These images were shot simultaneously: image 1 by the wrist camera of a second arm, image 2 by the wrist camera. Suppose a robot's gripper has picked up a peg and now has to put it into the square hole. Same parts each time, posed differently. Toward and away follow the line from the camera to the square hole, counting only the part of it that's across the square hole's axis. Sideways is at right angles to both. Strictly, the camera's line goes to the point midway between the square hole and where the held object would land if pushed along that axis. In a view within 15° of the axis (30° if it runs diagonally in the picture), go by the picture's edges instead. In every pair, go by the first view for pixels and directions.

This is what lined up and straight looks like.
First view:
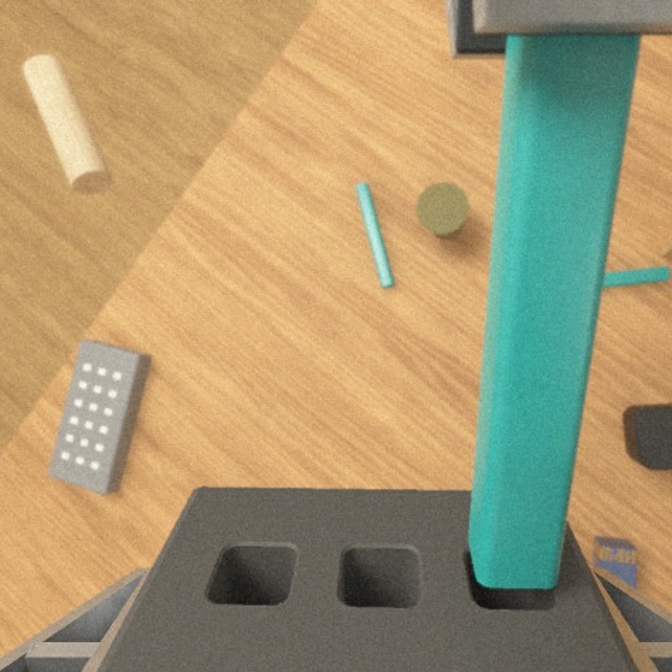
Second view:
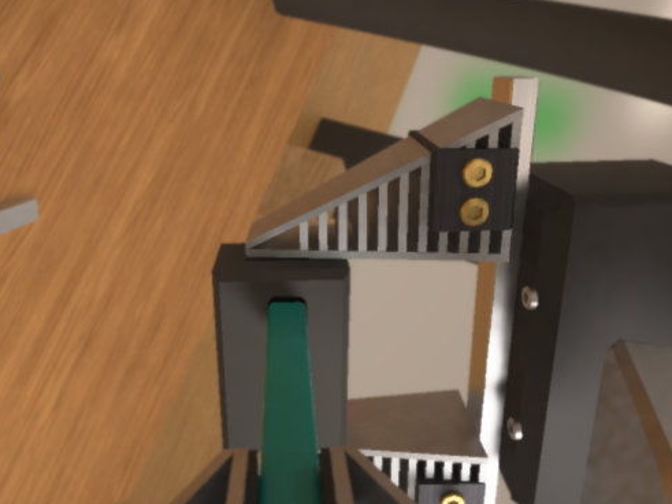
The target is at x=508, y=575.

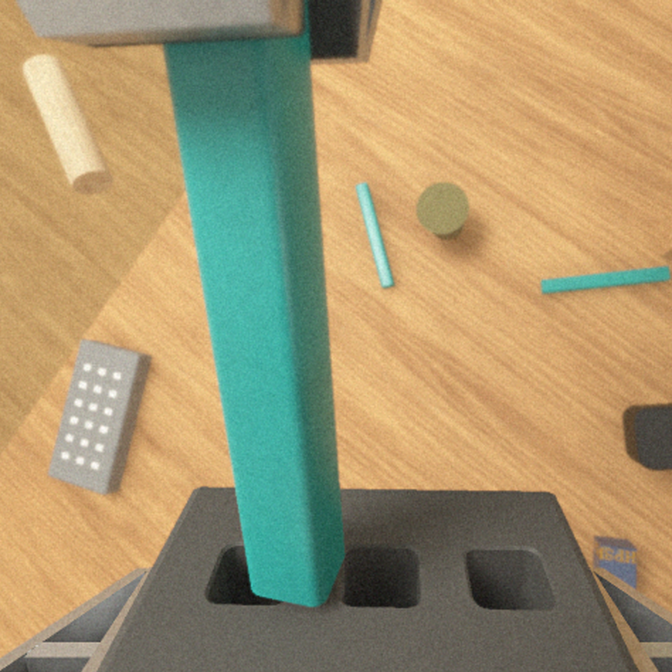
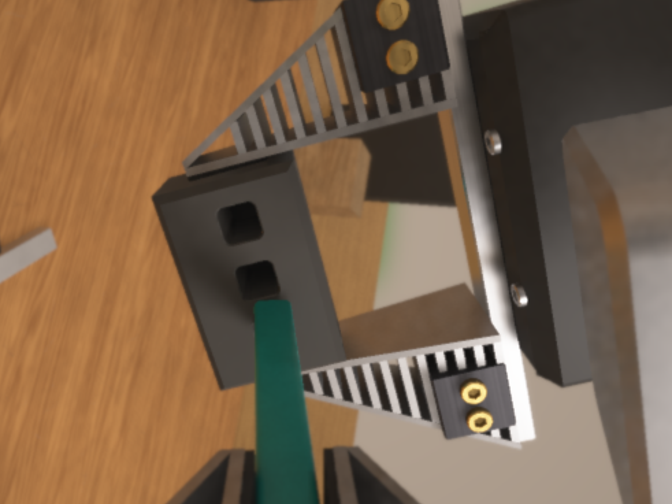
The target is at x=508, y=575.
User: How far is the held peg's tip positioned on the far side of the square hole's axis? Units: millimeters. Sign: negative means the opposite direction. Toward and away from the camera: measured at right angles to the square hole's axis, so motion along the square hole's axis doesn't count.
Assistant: -2.4

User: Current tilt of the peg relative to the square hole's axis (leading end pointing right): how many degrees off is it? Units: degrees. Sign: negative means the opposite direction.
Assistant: +2

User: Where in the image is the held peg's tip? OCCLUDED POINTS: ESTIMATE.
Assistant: x=300, y=572

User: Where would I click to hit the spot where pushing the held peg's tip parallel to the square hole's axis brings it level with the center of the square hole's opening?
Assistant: x=300, y=580

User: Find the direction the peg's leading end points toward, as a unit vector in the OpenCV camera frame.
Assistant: [0.03, 0.92, 0.40]

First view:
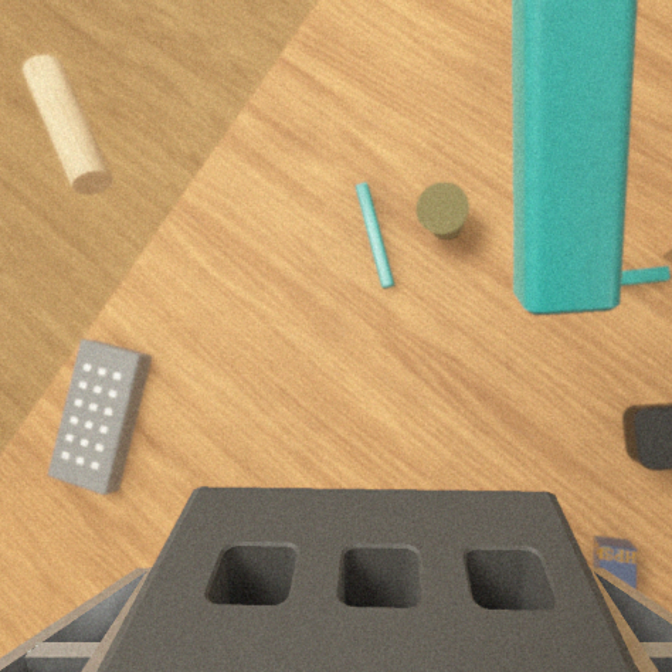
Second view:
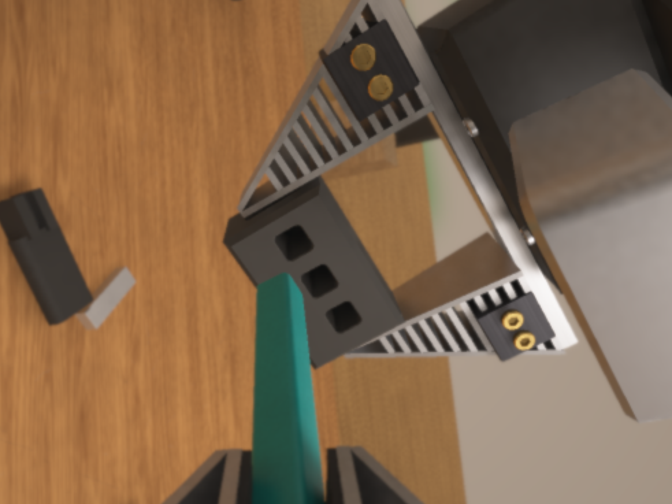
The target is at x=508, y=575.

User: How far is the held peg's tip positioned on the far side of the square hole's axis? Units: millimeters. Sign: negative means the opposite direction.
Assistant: +3.4

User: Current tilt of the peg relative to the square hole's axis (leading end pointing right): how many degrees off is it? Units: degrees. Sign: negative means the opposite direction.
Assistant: +6

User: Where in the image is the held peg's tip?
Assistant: x=563, y=302

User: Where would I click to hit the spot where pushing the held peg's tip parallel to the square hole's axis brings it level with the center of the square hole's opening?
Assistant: x=530, y=557

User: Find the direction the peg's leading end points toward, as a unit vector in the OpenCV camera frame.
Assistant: [0.09, 0.94, 0.32]

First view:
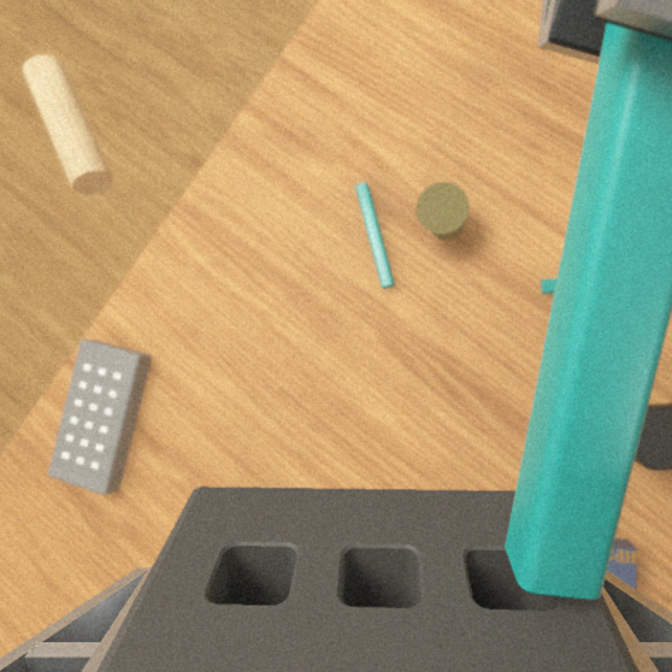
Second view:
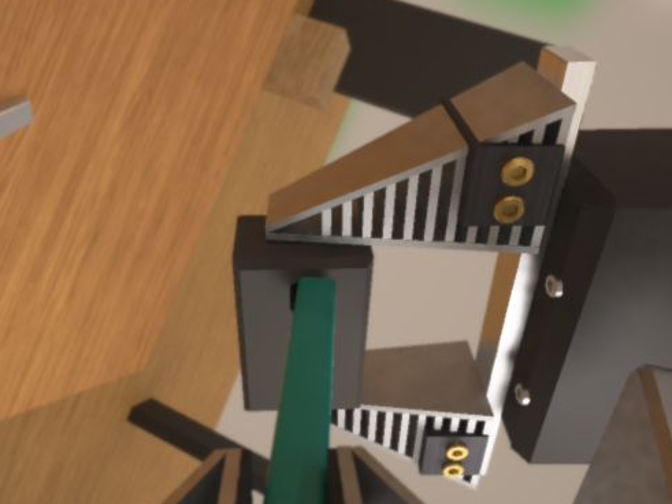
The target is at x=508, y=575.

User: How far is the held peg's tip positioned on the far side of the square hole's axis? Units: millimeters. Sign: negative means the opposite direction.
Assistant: -0.6

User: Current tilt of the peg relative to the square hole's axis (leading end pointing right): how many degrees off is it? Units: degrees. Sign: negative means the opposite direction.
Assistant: -4

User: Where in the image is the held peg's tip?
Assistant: x=549, y=572

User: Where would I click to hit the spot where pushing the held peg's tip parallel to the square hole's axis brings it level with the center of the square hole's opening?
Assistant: x=546, y=589

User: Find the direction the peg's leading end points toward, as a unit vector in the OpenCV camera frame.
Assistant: [-0.11, 0.96, 0.25]

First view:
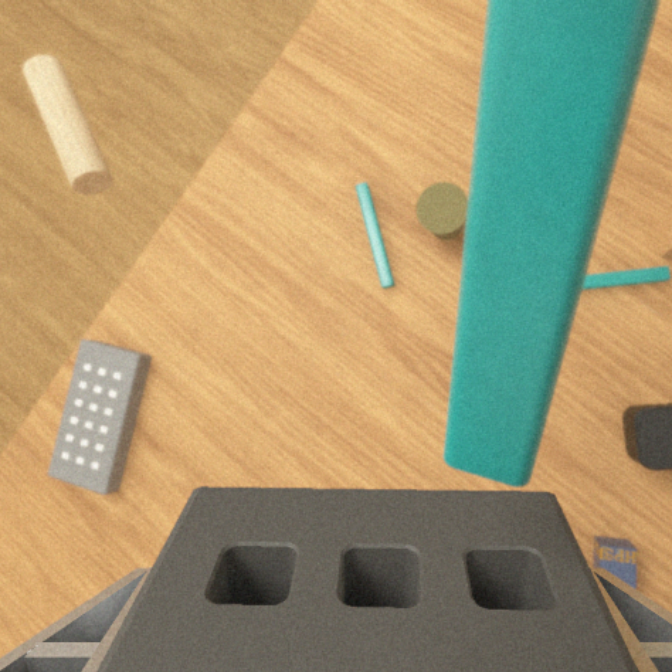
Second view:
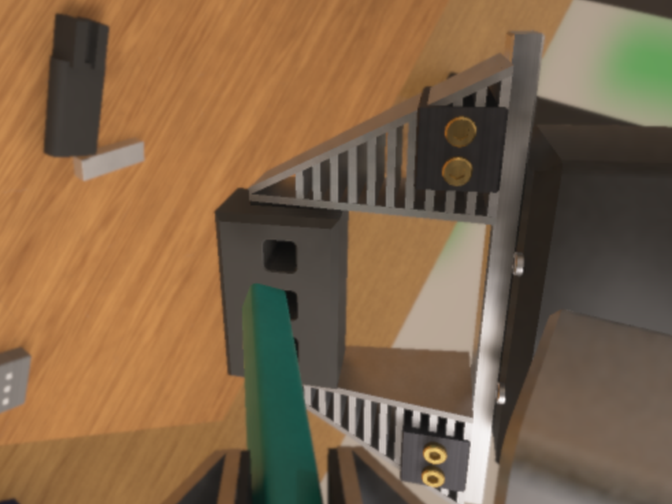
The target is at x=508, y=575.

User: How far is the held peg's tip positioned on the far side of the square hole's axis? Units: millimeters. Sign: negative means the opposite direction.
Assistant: -1.0

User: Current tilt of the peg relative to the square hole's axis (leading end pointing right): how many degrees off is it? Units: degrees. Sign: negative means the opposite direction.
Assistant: -4

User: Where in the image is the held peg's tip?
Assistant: x=492, y=447

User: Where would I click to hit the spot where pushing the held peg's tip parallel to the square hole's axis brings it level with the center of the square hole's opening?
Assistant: x=480, y=577

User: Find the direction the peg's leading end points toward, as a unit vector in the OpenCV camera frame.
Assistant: [0.02, 0.77, 0.64]
